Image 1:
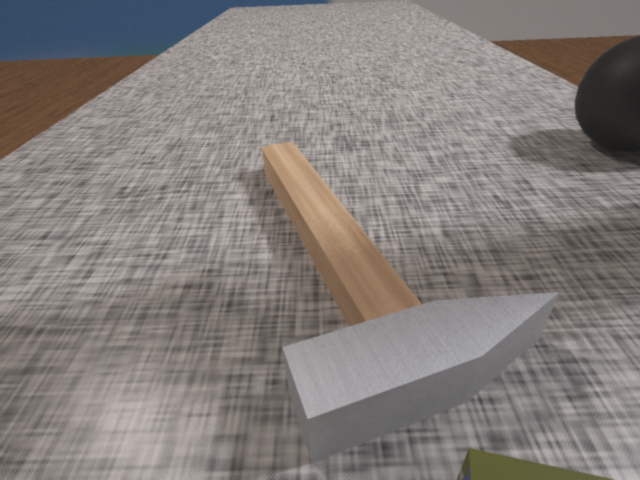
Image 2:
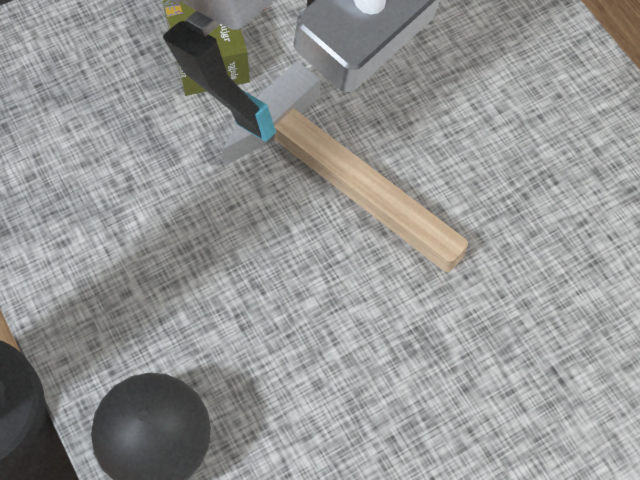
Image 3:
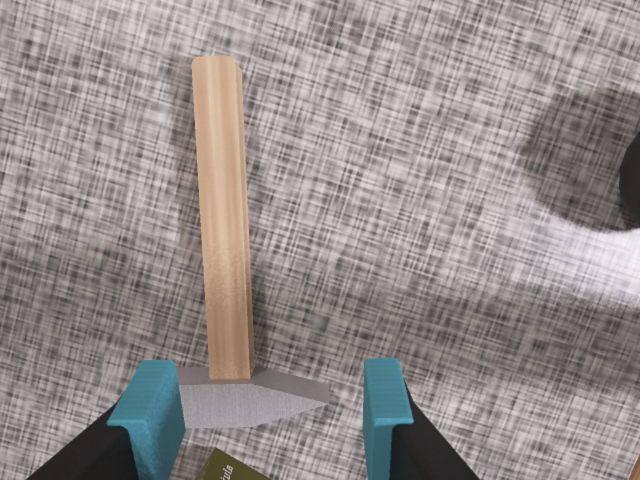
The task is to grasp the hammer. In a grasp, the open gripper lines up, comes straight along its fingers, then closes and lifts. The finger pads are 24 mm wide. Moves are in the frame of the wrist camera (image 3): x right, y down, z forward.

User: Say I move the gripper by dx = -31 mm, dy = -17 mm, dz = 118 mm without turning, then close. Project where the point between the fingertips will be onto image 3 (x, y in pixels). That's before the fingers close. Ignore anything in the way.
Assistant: (235, 293)

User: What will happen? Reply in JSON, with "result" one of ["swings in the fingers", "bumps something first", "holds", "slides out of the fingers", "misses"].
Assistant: {"result": "holds"}

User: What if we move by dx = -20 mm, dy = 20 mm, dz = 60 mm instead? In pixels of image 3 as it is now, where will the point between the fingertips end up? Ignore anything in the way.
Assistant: (237, 397)

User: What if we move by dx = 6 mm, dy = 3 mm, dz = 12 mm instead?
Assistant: (295, 392)
